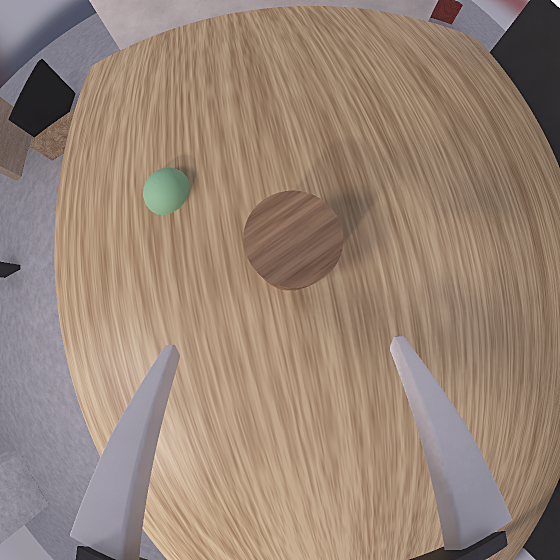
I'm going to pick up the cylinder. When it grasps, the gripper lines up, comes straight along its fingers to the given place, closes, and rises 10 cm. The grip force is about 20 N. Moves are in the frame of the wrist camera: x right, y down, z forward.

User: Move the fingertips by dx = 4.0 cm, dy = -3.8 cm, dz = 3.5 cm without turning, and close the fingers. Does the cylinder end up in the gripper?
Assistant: No.

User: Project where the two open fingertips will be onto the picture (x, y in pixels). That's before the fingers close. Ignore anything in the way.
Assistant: [274, 264] and [426, 260]

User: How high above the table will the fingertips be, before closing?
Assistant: 3.5 cm

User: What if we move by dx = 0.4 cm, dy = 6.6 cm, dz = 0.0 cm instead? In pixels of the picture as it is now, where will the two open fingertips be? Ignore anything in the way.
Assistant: [202, 468] and [381, 460]

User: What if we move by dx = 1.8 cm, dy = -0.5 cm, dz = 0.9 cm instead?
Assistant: [222, 336] and [417, 324]

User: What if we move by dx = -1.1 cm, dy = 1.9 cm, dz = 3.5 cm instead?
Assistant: [186, 364] and [345, 360]

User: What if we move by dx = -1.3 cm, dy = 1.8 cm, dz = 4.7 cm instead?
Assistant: [189, 356] and [337, 353]

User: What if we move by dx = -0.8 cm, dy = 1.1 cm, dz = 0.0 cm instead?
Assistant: [163, 372] and [372, 368]

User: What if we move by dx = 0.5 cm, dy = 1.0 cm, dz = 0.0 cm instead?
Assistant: [190, 373] and [399, 363]

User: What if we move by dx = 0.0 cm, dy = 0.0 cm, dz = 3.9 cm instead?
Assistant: [203, 332] and [363, 326]
